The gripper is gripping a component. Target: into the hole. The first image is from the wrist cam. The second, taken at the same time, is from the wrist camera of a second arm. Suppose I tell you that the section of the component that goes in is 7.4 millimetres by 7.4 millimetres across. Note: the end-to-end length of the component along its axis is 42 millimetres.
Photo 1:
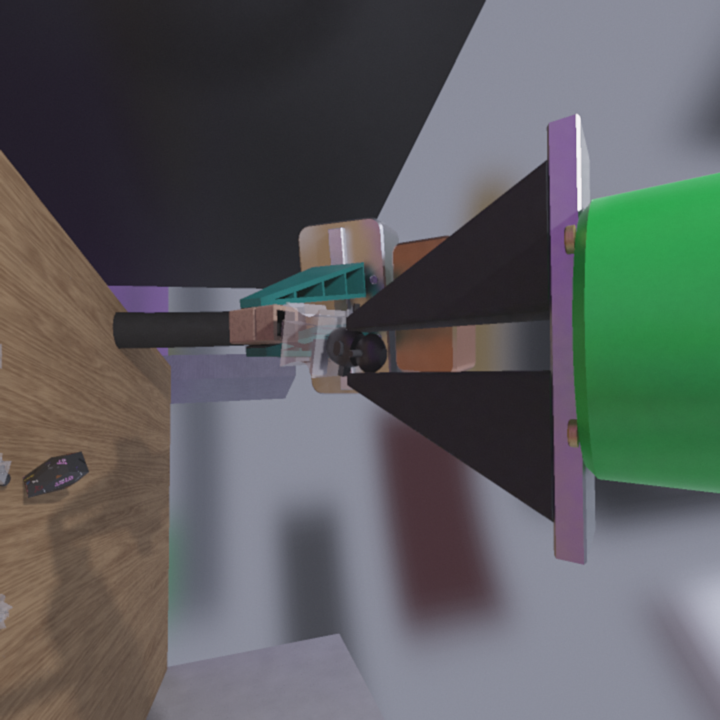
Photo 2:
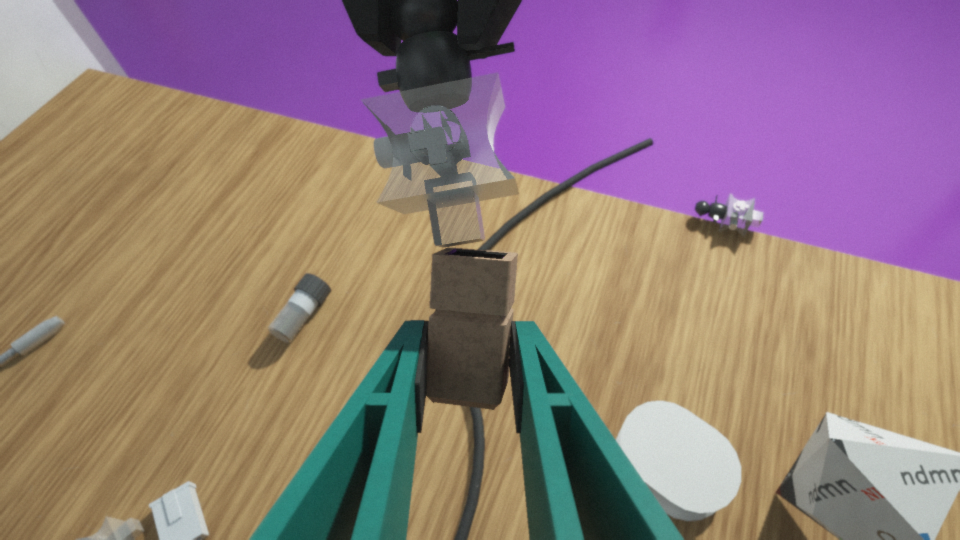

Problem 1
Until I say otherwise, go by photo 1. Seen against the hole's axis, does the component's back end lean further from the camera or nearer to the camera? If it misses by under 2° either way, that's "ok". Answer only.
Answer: nearer
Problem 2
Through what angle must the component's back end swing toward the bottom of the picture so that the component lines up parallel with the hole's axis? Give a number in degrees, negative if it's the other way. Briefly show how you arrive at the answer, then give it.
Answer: Tip at [289, 331]
30 mm back along its center line: [351, 348]
If it were straight, that would be at [361, 325]
The difference has a component of 22.0 px toward the bottom of the picture
At about 3.29 px/mm, that's 22.0 / 3.29 = 6.7 mm
Its back end leans asin(6.7 / 30) = 13° that way, so its tip points toward the top of the picture
=> -13
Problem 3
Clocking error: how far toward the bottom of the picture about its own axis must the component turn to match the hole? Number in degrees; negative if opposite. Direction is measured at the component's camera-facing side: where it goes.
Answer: -4
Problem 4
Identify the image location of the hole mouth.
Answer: [286, 323]
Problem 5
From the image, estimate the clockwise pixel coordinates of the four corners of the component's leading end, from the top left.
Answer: [282, 320], [298, 321], [296, 341], [279, 341]
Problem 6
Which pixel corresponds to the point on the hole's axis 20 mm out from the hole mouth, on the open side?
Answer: [331, 319]
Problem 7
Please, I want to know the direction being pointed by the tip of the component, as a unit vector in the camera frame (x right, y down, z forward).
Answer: [-0.73, -0.23, 0.64]
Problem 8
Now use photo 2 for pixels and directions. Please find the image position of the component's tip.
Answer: [460, 243]
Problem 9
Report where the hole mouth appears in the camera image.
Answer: [477, 253]
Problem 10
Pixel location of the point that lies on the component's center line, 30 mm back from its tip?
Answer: [431, 61]
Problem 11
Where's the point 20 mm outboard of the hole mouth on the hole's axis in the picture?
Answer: [485, 126]
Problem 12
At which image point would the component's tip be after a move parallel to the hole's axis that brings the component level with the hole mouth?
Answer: [460, 252]
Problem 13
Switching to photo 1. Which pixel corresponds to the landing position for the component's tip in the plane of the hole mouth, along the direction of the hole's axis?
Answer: [286, 331]
